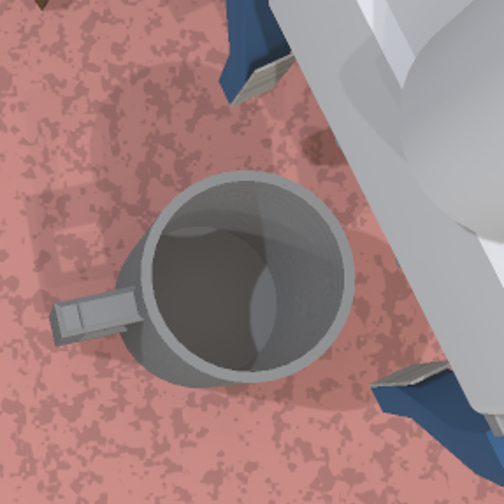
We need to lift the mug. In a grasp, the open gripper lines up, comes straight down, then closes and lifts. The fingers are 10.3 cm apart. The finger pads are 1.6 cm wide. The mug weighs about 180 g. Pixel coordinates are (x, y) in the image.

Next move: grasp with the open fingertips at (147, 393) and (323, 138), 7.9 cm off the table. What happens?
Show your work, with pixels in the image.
Way in: clear.
The fingers overlap it by 0.4 cm from their tips.
Width at the pads: 6.8 cm
Once gripped, the pads press on it head-on.
Weight: about 180 g
Center of mass: (200, 296), 0.4 cm horizontally from the middle of where it's gripped
The pads can hold that.
Answer: It's held firmly, and lifts cleanly.
